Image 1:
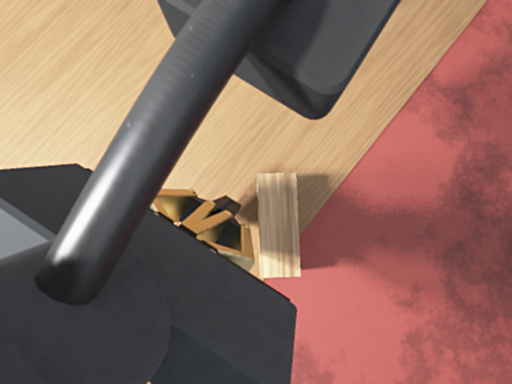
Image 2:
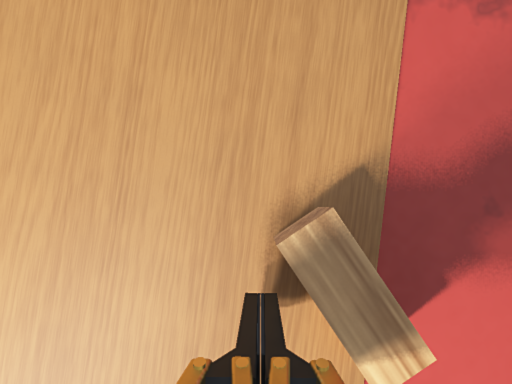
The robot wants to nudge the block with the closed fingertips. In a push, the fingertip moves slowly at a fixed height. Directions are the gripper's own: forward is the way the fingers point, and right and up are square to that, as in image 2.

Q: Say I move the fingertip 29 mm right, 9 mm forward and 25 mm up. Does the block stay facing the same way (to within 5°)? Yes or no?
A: No
